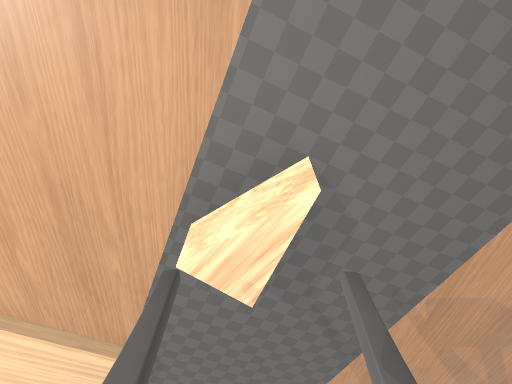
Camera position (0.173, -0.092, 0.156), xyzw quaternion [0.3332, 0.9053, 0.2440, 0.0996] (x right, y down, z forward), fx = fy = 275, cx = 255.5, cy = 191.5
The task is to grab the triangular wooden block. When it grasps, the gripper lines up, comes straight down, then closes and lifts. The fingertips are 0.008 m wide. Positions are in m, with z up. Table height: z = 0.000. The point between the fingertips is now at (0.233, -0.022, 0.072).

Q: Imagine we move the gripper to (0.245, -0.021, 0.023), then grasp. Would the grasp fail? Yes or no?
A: No
